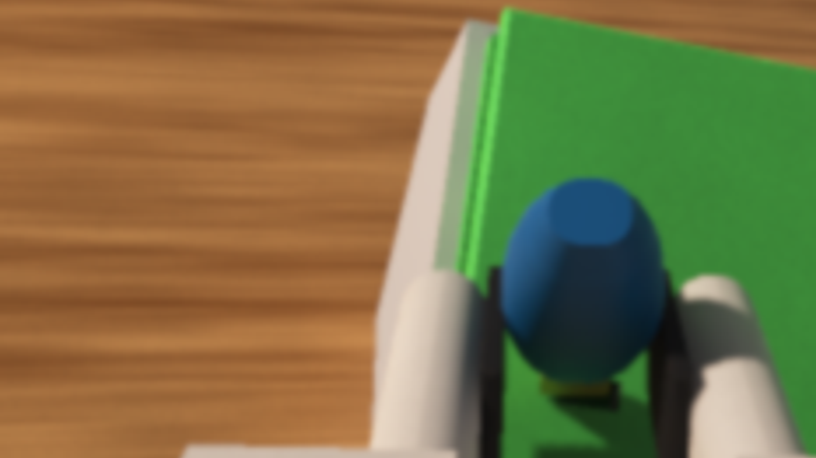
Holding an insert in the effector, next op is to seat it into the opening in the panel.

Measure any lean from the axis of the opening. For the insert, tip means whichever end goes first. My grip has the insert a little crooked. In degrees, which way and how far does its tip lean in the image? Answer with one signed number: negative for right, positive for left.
-11.1°
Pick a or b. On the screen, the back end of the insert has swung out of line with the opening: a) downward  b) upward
b
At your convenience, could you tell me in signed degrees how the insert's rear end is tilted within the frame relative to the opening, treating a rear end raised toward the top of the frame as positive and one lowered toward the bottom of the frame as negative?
+10.1°
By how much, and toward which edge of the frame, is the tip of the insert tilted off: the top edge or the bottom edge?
10.1° toward the bottom edge
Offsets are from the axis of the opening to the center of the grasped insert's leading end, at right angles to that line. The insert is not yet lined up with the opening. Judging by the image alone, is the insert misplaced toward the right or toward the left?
Toward the left
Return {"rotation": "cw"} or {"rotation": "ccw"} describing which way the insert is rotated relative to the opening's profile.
{"rotation": "ccw"}
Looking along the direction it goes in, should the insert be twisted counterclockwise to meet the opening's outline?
No.
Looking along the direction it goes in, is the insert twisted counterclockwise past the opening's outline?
Yes.
